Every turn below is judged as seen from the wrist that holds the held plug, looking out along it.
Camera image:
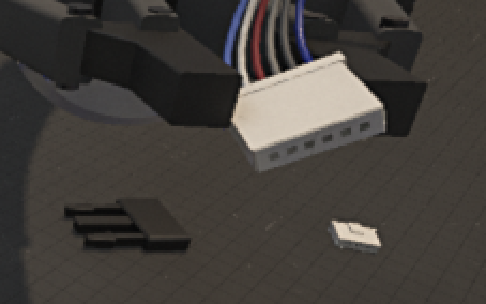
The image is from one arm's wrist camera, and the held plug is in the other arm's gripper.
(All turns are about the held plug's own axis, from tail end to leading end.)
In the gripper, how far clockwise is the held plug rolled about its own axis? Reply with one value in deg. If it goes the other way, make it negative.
28
